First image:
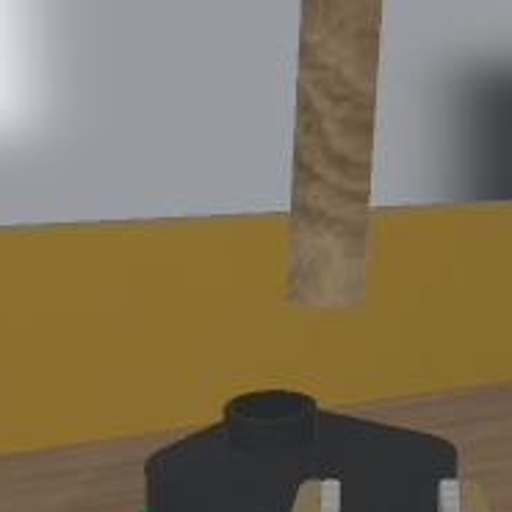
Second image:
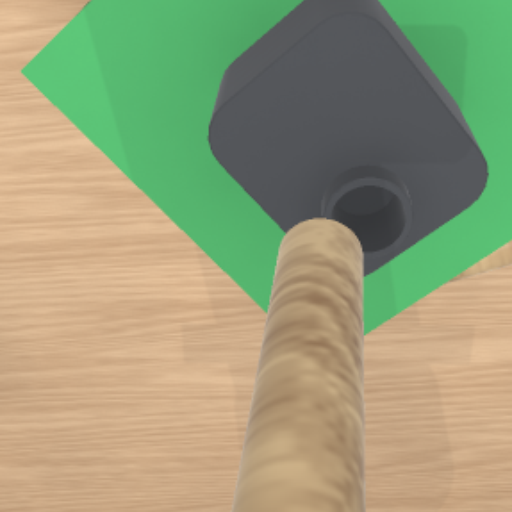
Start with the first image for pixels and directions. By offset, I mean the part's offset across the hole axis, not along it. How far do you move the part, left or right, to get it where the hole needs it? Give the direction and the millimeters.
13.5 mm left

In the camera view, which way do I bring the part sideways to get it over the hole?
To the left

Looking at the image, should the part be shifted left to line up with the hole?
Yes

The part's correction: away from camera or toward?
Away from the camera.

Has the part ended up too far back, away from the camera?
No

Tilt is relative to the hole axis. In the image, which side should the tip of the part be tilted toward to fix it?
Right
